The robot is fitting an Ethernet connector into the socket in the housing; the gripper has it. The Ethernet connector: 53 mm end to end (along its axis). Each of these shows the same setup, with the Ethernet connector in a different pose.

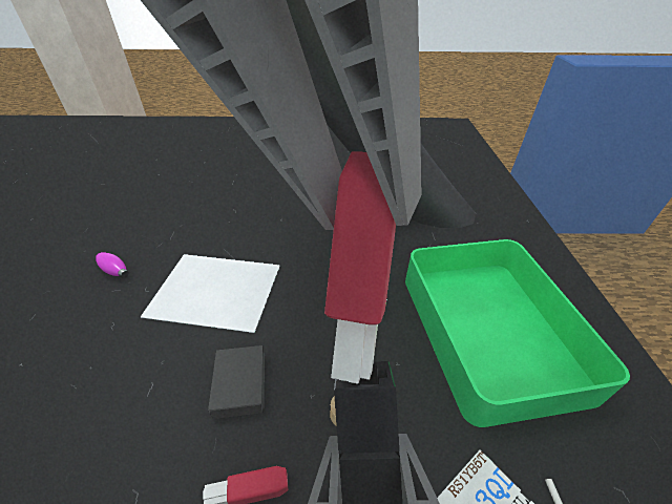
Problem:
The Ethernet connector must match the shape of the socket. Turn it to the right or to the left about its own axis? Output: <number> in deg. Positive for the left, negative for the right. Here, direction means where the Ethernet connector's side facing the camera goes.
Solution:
-10

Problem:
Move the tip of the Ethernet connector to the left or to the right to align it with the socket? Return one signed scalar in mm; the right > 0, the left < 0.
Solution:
3.6

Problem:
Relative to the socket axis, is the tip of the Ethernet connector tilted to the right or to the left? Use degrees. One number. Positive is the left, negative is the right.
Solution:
10

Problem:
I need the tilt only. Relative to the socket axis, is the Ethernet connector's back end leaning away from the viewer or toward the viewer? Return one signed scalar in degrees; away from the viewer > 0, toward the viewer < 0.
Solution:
-1

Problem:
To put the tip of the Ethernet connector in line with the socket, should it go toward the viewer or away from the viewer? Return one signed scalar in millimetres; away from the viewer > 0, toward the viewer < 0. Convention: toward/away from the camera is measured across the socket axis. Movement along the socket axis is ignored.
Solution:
0.8

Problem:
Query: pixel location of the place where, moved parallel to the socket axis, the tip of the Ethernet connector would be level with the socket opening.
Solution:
[349, 375]

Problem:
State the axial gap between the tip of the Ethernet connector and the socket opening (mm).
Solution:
1.1 mm

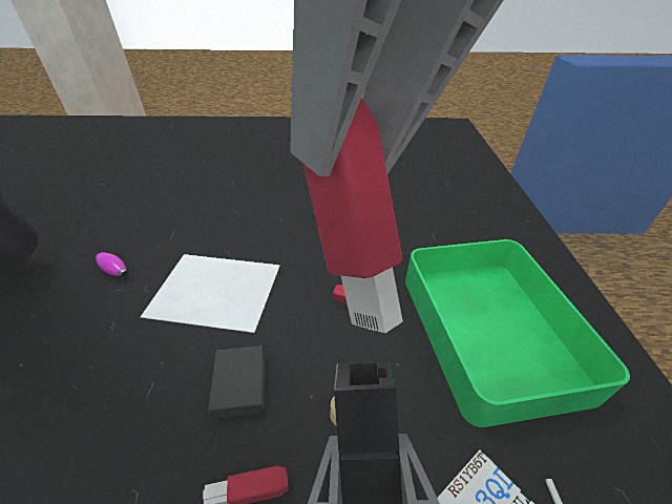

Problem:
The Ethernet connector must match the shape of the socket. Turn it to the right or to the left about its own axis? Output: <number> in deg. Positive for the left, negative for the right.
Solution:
43

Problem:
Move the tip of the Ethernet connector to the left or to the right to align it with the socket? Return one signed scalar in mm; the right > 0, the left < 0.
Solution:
-4.1

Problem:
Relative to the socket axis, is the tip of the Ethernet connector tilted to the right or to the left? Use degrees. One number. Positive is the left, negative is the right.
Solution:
-8

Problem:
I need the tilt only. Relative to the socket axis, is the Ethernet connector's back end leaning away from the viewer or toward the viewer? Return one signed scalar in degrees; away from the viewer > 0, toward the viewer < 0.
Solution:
-8

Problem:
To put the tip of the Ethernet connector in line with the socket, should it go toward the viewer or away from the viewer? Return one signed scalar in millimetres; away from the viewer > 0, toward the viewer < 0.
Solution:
-1.2

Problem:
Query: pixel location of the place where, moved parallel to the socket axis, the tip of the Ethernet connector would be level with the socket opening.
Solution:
[379, 370]

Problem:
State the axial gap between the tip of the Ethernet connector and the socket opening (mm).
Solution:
12.4 mm

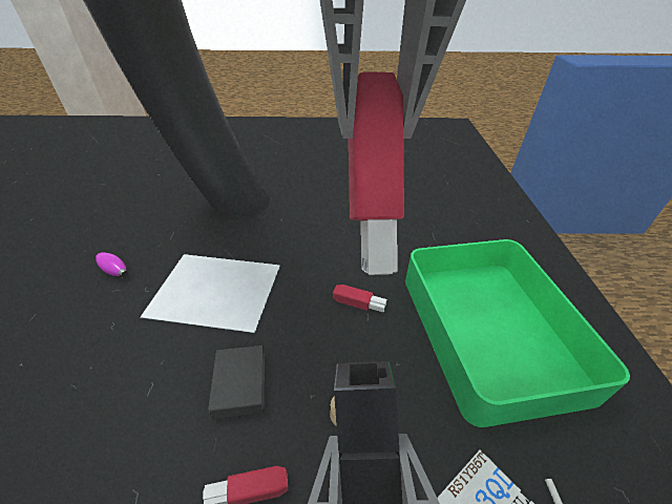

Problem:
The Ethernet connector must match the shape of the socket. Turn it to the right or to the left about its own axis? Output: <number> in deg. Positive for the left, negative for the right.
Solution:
8

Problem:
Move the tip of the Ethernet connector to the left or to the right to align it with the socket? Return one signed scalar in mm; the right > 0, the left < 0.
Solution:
-5.2

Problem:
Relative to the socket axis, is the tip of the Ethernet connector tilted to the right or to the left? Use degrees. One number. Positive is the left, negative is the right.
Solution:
3

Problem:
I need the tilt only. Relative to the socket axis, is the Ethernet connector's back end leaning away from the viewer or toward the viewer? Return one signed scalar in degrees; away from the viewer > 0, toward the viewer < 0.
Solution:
1

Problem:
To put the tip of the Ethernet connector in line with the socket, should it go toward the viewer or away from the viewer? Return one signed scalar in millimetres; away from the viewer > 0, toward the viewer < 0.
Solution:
-14.1

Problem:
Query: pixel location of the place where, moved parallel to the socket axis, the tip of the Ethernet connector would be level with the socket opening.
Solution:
[381, 351]

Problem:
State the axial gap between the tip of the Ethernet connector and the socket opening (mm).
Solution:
23.7 mm

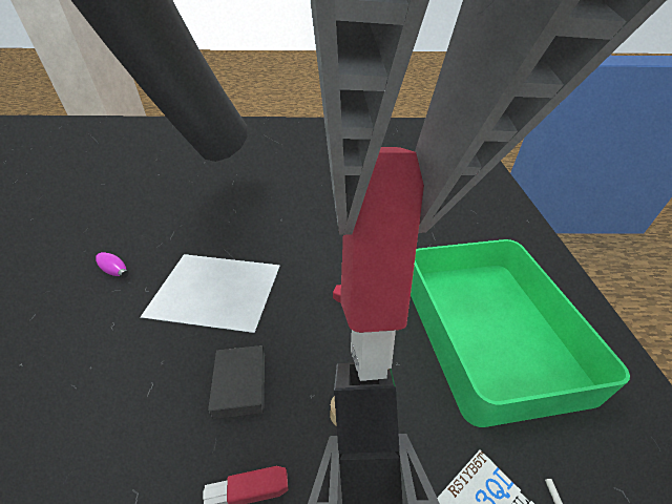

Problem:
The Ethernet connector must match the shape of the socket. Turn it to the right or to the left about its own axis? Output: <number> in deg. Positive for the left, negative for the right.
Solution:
12

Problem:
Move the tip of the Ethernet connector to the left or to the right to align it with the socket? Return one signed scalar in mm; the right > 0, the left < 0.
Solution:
-1.2

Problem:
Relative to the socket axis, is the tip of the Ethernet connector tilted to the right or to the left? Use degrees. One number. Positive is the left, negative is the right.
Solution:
7

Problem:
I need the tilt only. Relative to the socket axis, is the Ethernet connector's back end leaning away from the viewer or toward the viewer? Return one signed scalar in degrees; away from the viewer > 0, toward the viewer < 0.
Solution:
-17

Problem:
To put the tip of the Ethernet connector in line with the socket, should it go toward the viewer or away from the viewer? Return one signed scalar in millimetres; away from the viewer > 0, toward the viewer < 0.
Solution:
-0.9

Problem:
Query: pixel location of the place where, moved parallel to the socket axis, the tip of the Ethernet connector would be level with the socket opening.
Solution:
[368, 371]

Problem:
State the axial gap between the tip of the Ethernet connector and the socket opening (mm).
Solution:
2.0 mm

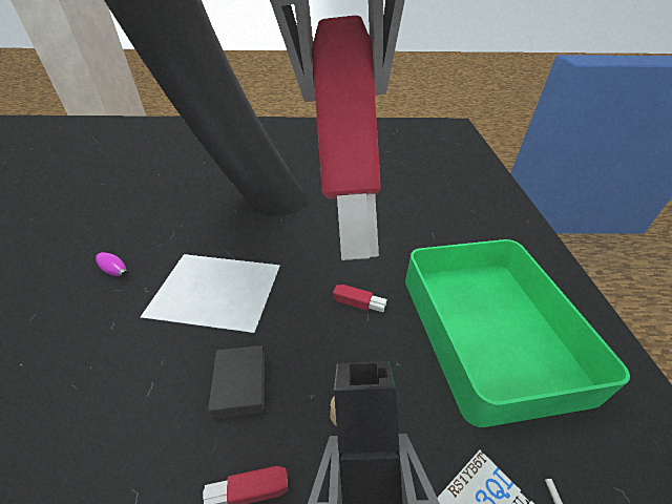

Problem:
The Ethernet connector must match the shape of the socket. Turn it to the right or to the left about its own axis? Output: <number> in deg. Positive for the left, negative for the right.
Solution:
0

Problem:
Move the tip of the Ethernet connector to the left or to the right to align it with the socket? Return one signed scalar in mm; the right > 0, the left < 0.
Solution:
0.0

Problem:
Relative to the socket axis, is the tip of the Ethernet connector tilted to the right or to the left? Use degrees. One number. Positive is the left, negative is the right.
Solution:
0

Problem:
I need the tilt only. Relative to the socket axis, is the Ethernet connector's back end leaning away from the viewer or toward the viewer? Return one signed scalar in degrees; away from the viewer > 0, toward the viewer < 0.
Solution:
0

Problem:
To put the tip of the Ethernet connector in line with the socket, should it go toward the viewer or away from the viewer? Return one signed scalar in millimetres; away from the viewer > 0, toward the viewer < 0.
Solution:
0.0

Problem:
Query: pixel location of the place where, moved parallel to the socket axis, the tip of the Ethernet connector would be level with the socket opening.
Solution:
[363, 373]

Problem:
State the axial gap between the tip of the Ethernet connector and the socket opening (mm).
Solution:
29.9 mm

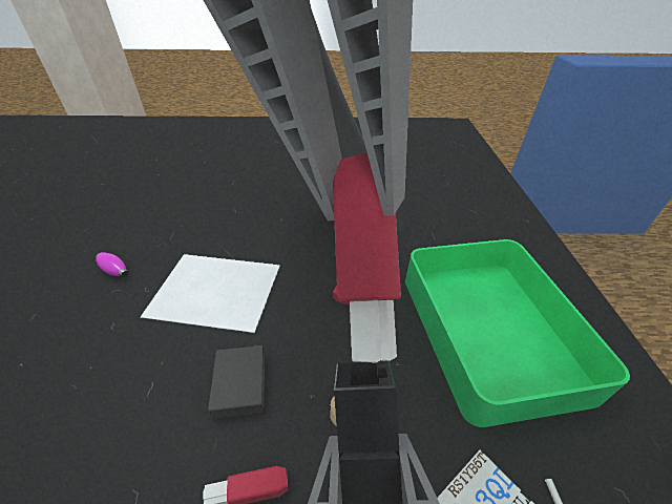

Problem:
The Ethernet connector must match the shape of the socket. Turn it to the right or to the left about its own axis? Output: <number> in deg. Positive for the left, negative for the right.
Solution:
-24

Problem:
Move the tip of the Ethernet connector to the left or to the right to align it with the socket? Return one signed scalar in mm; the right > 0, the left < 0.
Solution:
-2.7

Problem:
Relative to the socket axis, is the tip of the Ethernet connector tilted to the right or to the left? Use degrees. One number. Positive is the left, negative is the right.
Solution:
1

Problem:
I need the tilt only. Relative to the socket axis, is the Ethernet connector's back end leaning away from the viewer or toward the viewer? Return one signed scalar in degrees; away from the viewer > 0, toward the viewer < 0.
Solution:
13

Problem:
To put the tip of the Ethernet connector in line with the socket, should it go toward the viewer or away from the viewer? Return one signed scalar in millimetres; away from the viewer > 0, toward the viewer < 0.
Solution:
-2.0

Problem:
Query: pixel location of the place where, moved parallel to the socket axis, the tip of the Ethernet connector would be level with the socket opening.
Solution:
[374, 369]

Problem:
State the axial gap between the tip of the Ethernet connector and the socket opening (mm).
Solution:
3.0 mm

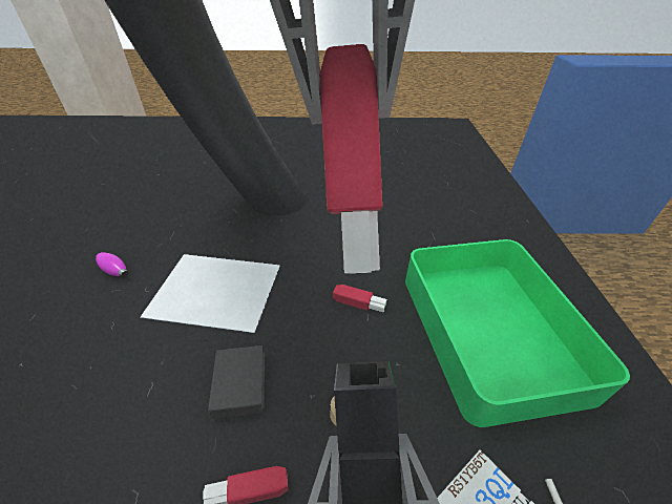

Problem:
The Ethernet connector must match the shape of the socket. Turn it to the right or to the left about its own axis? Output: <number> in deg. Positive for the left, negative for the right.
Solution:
0

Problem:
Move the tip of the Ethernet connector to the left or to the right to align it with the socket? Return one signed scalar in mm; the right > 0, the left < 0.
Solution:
-0.3

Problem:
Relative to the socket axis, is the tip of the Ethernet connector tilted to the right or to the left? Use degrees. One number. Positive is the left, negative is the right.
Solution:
1

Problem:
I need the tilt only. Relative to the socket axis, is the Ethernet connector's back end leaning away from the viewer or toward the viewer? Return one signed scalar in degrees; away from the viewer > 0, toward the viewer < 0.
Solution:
1

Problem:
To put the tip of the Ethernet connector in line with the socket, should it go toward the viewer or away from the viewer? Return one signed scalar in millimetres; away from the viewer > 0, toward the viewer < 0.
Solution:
-3.4

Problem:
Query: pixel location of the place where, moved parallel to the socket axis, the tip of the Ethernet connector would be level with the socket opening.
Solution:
[364, 367]

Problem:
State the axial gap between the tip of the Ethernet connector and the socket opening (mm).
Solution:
26.0 mm

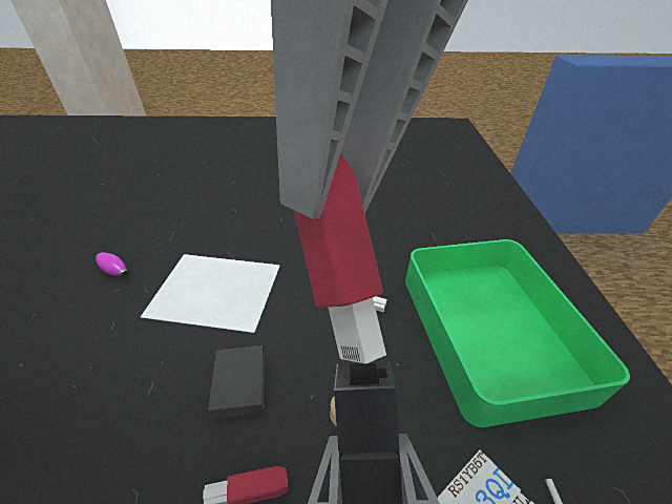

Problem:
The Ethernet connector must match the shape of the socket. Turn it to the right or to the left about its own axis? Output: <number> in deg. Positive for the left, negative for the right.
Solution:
36

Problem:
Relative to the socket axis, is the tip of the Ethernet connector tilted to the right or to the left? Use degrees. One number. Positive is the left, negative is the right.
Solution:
-9

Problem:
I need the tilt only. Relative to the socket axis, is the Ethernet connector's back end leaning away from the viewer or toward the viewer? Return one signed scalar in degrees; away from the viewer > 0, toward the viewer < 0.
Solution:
7

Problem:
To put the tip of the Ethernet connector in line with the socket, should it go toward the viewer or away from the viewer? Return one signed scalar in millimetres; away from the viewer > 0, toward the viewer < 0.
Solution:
-2.0

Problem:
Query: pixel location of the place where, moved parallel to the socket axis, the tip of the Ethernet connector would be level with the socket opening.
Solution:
[363, 370]

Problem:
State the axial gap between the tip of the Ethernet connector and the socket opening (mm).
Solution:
3.4 mm
